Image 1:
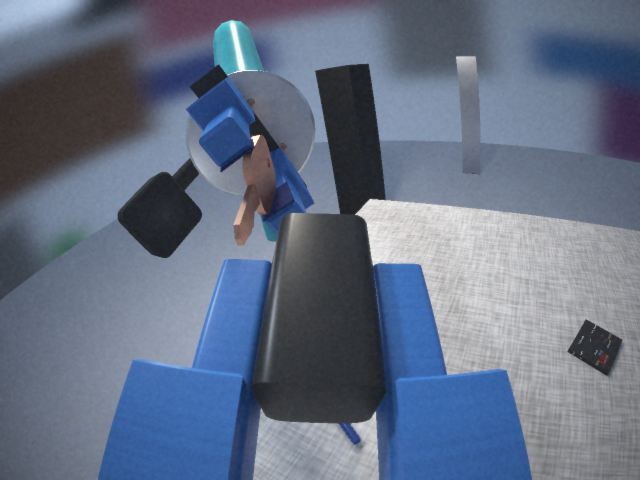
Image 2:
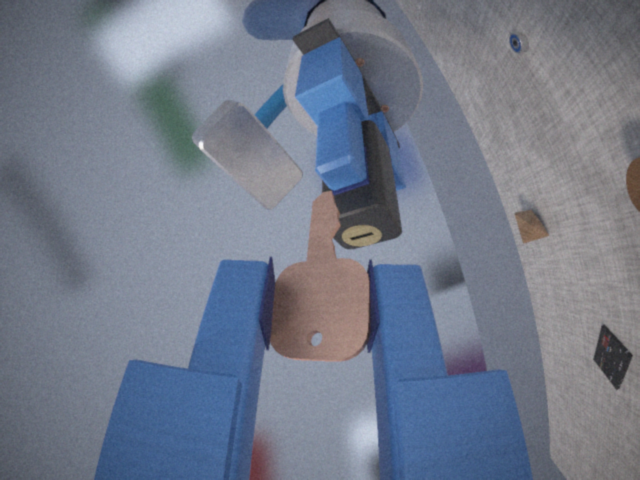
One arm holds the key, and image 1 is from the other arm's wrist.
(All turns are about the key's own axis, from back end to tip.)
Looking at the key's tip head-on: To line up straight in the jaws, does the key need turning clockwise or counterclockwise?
Counterclockwise
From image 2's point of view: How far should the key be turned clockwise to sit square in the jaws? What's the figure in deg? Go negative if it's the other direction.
21
